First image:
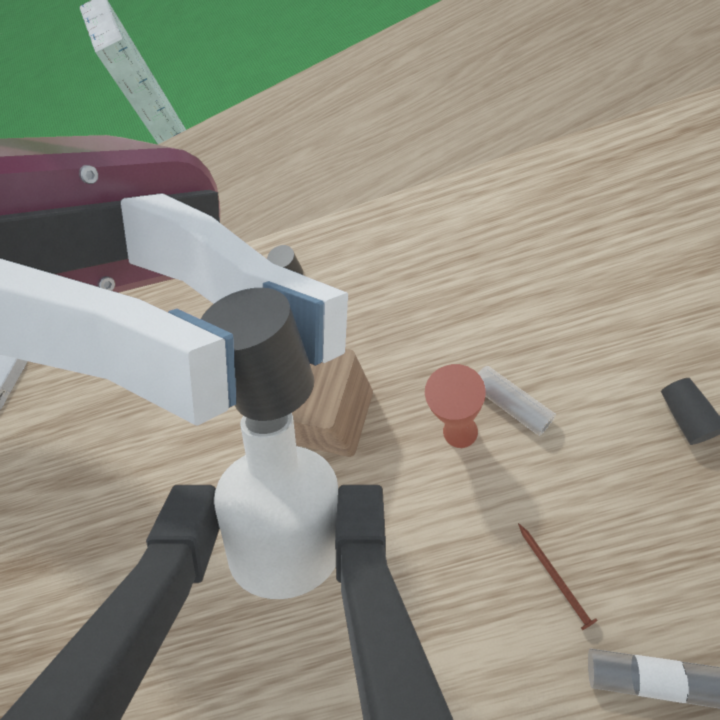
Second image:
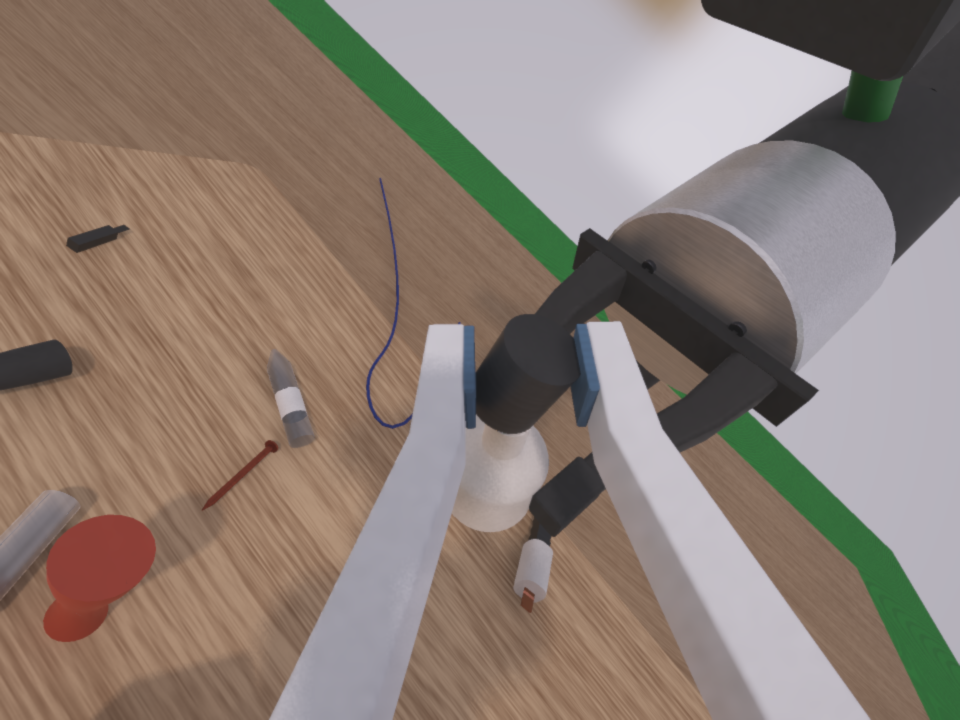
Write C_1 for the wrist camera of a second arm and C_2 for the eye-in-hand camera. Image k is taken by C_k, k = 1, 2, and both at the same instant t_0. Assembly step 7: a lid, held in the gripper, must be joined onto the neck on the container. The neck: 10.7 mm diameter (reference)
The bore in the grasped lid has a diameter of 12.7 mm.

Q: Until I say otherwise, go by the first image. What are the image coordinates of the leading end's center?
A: (274, 388)

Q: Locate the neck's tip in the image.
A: (266, 419)

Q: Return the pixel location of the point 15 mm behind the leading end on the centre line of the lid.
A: (250, 334)

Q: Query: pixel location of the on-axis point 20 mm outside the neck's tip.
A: (254, 336)

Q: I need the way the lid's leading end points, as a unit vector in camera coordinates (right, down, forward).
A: [0.17, 0.70, 0.70]

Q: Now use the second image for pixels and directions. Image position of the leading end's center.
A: (503, 400)

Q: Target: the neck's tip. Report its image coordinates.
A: (511, 415)

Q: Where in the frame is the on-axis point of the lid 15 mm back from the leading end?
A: (534, 360)

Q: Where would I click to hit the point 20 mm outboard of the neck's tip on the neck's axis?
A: (529, 363)

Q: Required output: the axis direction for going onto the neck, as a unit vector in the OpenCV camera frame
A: [-0.12, 0.61, 0.78]

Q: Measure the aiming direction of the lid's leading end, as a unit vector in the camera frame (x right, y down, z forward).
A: [-0.37, 0.58, 0.73]

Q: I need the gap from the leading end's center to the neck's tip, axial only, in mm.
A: 6.3 mm

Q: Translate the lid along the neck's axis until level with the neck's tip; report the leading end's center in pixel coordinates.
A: (499, 414)

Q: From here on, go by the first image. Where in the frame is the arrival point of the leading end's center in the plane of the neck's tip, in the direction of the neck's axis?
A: (277, 413)

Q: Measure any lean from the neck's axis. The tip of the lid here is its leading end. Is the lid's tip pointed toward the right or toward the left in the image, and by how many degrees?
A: Toward the right, 11°

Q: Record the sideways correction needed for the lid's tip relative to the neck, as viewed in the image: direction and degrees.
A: Left, 11°

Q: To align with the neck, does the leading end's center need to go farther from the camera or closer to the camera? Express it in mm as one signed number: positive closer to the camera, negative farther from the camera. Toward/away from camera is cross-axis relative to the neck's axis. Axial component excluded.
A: 1.8

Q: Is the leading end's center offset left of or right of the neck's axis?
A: Right

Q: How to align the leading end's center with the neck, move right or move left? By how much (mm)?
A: Left, 2.3 mm

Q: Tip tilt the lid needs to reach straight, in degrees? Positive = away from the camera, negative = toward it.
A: -10°

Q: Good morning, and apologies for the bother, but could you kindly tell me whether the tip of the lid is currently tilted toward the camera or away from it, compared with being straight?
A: Away
